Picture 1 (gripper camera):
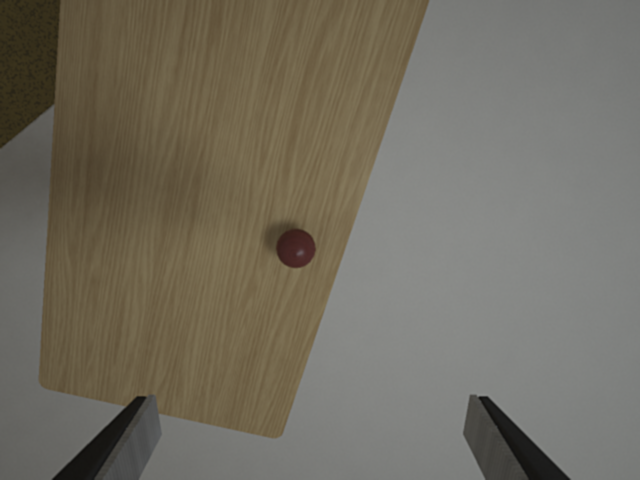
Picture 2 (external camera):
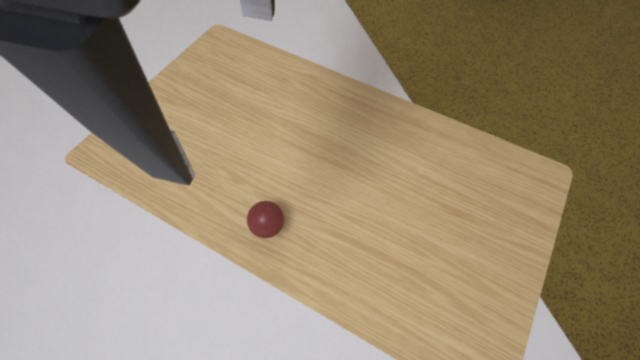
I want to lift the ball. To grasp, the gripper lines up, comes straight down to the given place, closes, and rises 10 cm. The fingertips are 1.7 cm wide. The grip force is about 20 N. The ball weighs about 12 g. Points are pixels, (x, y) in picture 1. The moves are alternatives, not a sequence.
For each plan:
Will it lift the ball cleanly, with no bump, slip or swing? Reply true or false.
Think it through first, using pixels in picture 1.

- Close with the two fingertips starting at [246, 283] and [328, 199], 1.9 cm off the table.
Way in: clear.
The fingers overlap it by 1.4 cm from their tips.
Width at the pads: 3.1 cm
Once gripped, the pads press on it about 15° from head-on.
Weight: about 12 g
Center of mass: [295, 248], 0.9 cm horizontally from the middle of where it's gripped
The pads can hold that.
Answer: true

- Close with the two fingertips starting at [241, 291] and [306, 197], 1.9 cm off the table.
Way in: clear.
The fingers overlap it by 1.1 cm from their tips.
They only catch its edge, so the first finger pushes it aside.
Answer: false

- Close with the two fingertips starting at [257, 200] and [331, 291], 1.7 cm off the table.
Way in: clear.
The fingers overlap it by 1.7 cm from their tips.
Width at the pads: 3.3 cm
Once gripped, the pads press on it head-on.
Weight: about 12 g
Center of mass: [295, 248], 0.1 cm horizontally from the middle of where it's gripped
The pads can hold that.
Answer: true

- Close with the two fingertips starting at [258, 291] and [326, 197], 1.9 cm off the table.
Way in: clear.
The fingers overlap it by 1.5 cm from their tips.
Width at the pads: 3.2 cm
Once gripped, the pads press on it about 10° from head-on.
Weight: about 12 g
Center of mass: [295, 248], 0.5 cm horizontally from the middle of where it's gripped
The pads can hold that.
Answer: true
